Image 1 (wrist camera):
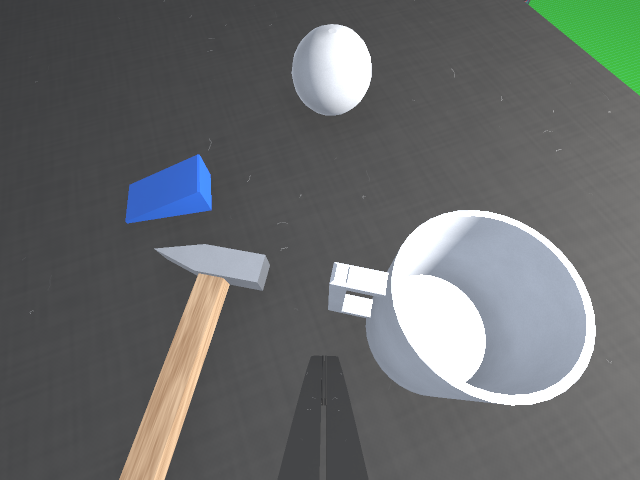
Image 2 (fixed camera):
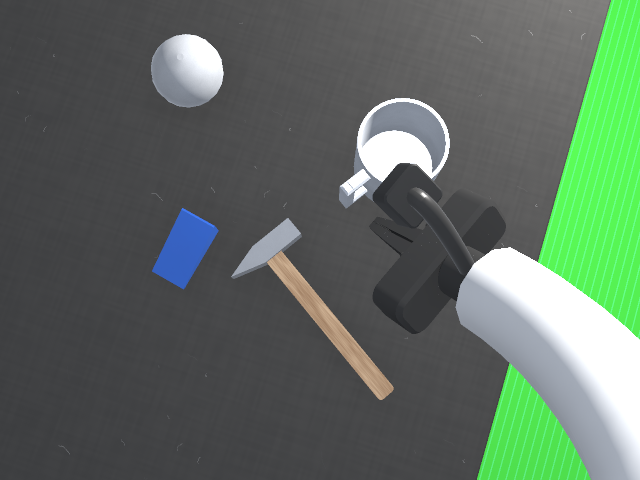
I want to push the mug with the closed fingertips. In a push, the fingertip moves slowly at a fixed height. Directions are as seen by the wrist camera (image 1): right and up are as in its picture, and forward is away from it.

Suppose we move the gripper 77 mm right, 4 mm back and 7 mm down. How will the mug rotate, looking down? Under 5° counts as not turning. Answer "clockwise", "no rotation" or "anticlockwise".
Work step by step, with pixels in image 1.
The push goes from (324, 358) to (491, 378).
In image 1, it goes mostly right.
The center of mass is at (435, 316). Projected to the push's height, it's at (456, 303).
The push's line passes below the center of mass.
Pushing right, below the center of mass, turns it counterclockwise.
Answer: anticlockwise
